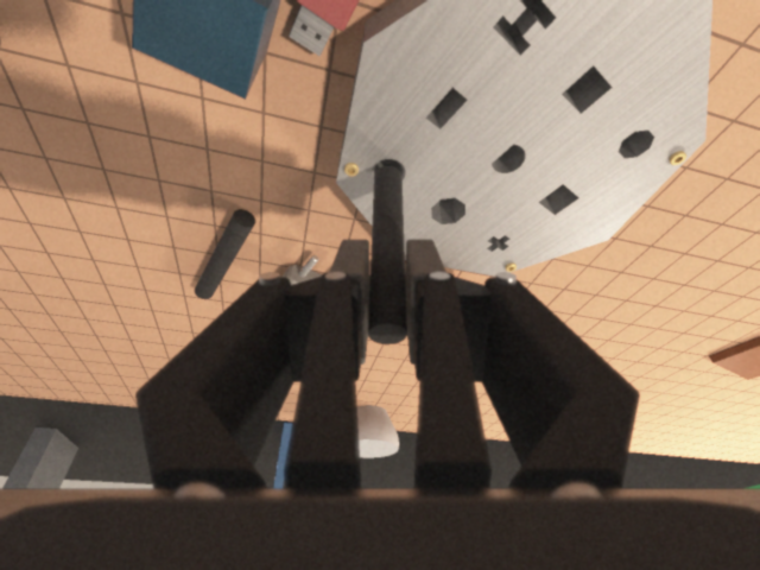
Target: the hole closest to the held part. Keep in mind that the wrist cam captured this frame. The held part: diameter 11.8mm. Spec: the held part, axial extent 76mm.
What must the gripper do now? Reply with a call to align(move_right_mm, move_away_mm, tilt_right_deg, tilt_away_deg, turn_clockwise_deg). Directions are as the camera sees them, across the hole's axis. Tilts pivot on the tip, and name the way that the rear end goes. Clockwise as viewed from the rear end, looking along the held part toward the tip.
align(0.2, 0.0, 0, 0, 0)

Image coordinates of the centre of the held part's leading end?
(388, 178)

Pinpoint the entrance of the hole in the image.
(388, 173)

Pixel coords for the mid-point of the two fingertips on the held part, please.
(387, 277)

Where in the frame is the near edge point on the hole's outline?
(388, 160)

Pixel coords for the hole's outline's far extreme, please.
(388, 185)

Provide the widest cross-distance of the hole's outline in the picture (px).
29 px

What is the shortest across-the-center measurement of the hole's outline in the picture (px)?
25 px

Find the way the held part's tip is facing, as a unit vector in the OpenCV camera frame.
[0.00, -0.79, 0.62]

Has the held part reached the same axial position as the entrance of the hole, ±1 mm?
No

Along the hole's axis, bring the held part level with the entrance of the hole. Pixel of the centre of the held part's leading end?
(388, 173)
